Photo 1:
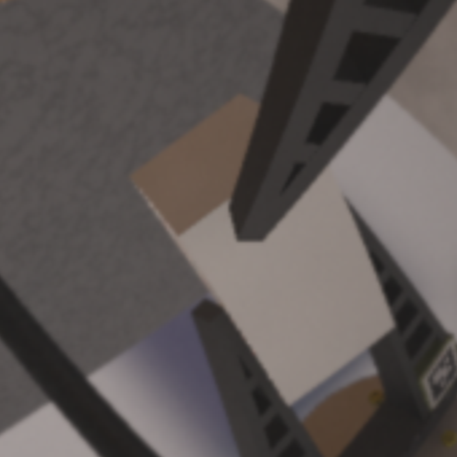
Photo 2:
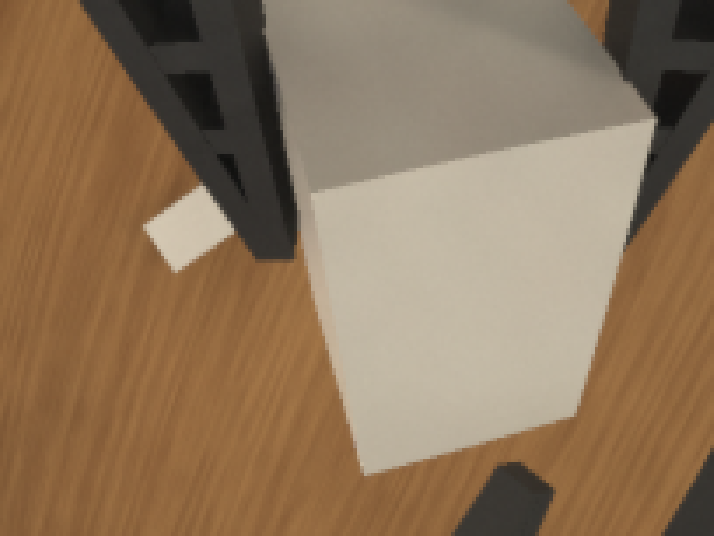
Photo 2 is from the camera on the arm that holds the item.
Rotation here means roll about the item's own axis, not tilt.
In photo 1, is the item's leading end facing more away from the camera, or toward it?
Toward

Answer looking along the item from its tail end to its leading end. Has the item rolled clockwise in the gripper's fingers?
No

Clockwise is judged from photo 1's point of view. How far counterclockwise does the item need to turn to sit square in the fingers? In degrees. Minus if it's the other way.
17
